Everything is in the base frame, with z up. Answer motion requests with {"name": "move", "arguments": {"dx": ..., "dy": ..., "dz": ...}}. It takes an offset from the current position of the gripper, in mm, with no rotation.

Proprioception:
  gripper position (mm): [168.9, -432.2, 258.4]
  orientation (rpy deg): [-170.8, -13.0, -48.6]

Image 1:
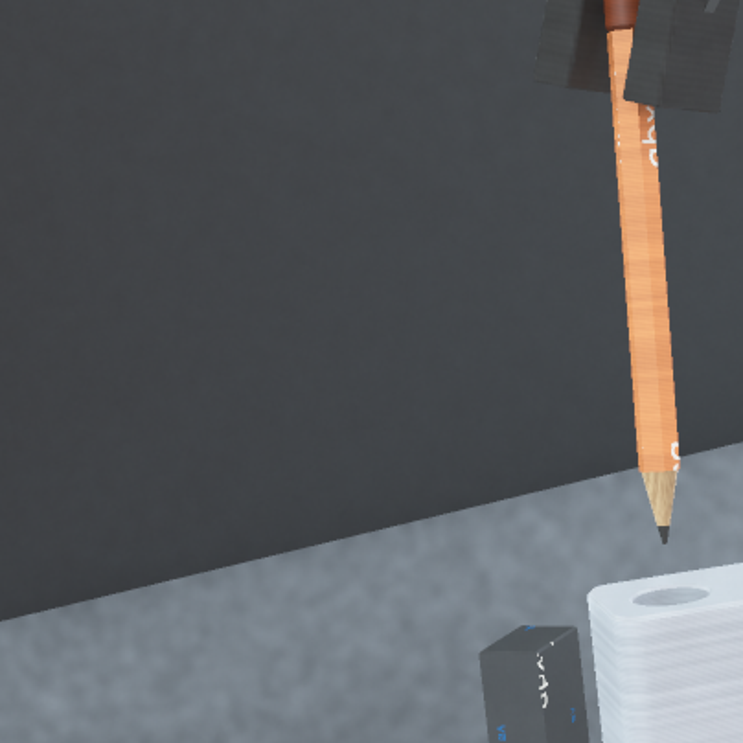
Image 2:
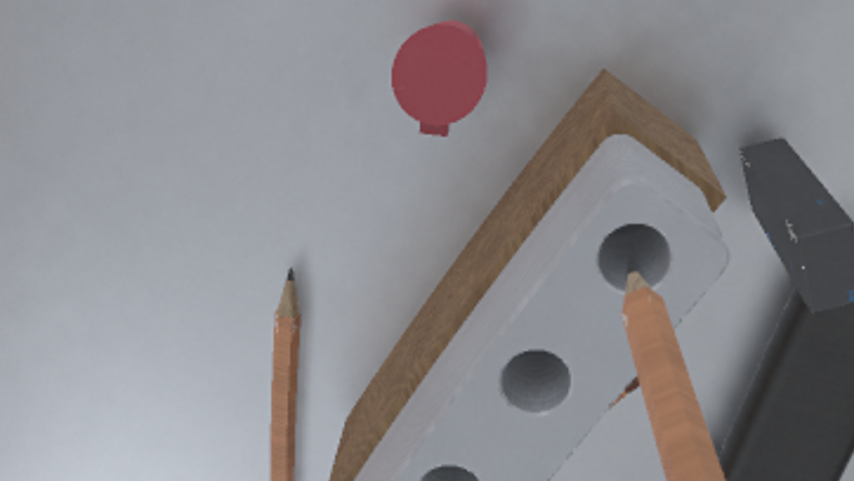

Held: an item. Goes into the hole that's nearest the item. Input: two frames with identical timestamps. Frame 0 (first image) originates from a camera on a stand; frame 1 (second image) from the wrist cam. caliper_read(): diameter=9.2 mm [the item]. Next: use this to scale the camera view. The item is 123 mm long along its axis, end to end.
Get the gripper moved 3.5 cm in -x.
{"name": "move", "arguments": {"dx": -35.0, "dy": 0.0, "dz": 0.0}}
